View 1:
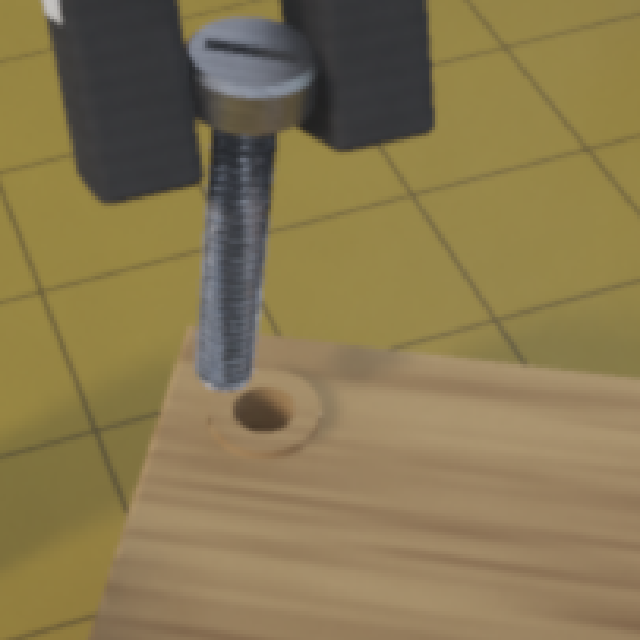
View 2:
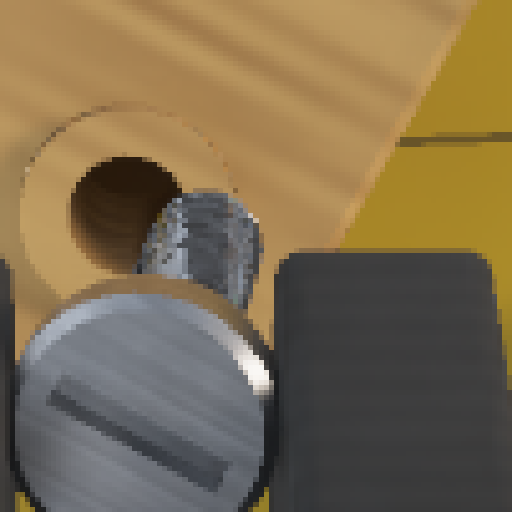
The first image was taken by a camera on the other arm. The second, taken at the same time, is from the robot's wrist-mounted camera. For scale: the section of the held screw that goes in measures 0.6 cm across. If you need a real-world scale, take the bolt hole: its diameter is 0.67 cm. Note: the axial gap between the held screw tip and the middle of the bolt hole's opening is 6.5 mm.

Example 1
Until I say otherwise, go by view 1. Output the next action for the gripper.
Swing the held screw's rear end 5° left, pivoting on its tip. Move the held screw 4.1 mm right and 1.0 mm farther from the camera. Then slide it straight in.
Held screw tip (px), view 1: (224, 373)
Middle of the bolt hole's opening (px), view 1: (264, 409)
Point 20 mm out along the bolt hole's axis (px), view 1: (262, 261)
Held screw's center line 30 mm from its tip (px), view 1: (246, 111)
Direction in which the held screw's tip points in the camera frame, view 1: [-0.04, 0.60, 0.80]
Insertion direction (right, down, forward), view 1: [0.06, 0.58, 0.81]
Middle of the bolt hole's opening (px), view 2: (128, 215)
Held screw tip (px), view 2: (207, 243)
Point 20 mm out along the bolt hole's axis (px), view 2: (125, 301)
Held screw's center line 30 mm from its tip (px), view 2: (152, 396)
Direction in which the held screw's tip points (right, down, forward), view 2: [0.10, -0.27, 0.96]
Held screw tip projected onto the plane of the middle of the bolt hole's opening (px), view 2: (205, 217)
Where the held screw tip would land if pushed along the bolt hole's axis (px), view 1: (225, 417)
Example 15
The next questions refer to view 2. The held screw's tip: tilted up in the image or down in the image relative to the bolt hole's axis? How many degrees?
0°
